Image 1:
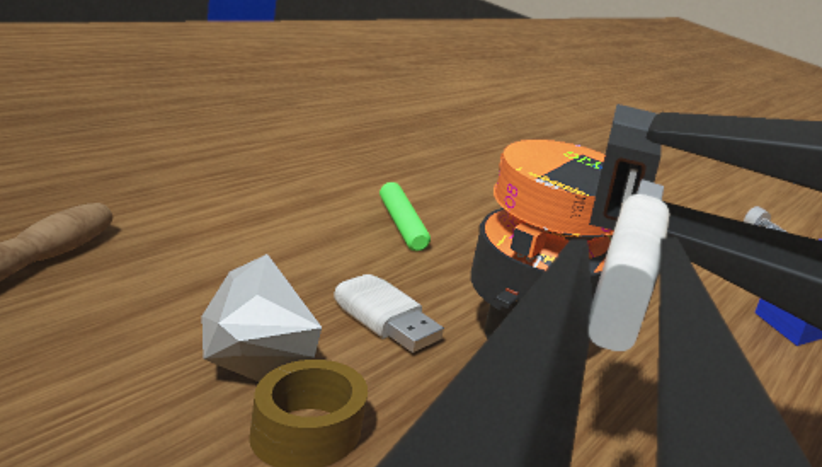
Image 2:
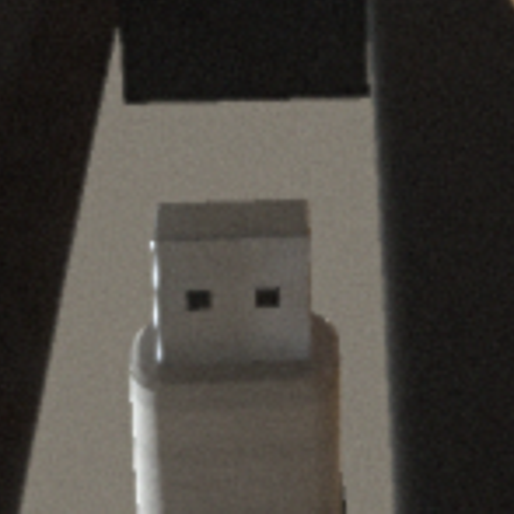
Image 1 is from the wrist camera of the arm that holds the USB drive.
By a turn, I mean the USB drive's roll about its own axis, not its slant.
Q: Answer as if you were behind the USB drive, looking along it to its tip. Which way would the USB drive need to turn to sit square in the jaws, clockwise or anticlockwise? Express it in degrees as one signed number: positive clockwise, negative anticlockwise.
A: -18
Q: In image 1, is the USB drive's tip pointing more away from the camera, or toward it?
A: away
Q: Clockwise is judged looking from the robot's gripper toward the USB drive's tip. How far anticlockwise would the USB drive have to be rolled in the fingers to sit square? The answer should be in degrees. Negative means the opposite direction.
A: 18
